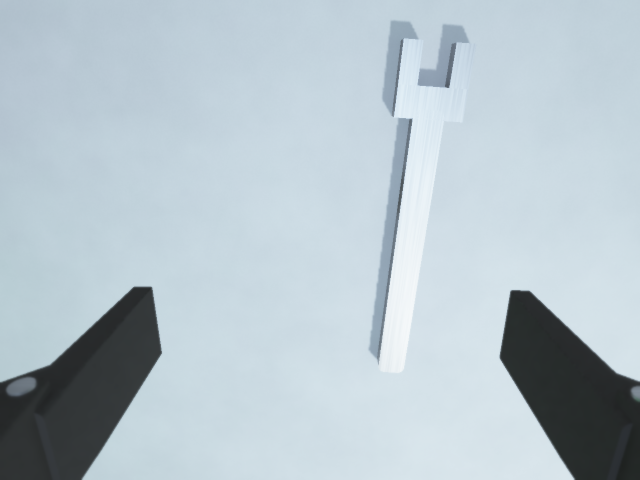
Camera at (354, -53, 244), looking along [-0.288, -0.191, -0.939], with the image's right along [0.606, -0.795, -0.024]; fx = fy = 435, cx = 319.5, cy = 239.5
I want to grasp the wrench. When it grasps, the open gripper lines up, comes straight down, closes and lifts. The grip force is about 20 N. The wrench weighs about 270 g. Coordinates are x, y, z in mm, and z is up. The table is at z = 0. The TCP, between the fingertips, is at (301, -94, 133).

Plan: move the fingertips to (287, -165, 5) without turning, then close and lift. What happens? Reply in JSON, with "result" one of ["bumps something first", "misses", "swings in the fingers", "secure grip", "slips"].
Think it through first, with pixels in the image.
Open fingertips: (324, 291) and (492, 293)
Their height above the table: 5 mm
Way in: clear.
The fingers overlap it by 5 mm from their tips.
Width at the pads: 16 mm
Once gripped, the pads press on it head-on.
Weight: about 270 g
Center of mass: (412, 211), 52 mm horizontally from the middle of where it's gripped
The pads can hold that.
Answer: {"result": "secure grip"}
